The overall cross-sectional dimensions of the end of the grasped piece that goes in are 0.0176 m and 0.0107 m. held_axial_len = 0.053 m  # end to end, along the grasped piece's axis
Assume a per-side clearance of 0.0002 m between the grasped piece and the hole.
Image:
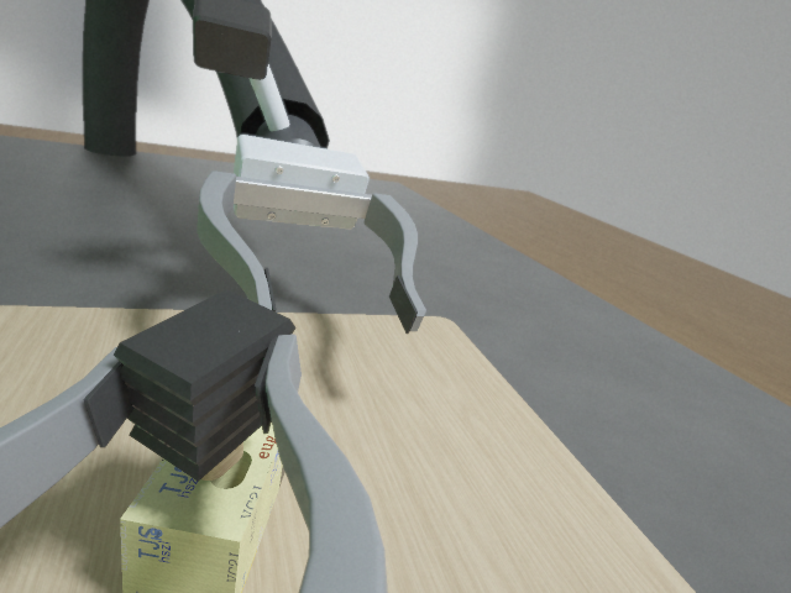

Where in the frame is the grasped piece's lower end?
[219, 460]
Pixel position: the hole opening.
[231, 468]
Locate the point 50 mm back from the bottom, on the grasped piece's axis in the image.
[212, 339]
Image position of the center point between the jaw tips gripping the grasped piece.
[212, 358]
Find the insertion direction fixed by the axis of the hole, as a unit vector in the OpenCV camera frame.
[-0.21, 0.90, 0.39]
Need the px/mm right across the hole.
3.1
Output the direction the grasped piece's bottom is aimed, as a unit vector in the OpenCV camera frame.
[-0.15, 0.85, 0.50]
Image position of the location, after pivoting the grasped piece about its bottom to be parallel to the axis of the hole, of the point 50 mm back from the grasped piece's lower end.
[229, 330]
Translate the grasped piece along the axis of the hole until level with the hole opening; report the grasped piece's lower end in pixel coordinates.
[218, 466]
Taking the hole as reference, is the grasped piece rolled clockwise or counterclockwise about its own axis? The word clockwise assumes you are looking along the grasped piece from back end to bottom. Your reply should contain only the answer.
Clockwise
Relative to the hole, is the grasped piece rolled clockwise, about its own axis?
Yes
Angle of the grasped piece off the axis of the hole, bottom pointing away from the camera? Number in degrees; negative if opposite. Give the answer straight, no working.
+5.6
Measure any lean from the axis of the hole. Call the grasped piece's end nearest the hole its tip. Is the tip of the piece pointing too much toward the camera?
No
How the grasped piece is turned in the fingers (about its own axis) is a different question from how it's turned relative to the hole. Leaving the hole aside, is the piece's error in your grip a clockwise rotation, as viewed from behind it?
Yes
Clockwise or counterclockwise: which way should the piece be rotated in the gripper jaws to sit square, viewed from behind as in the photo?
Counterclockwise
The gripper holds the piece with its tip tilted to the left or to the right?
The tip is tilted to the right.
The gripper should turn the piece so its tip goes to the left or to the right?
So the tip goes to the left.
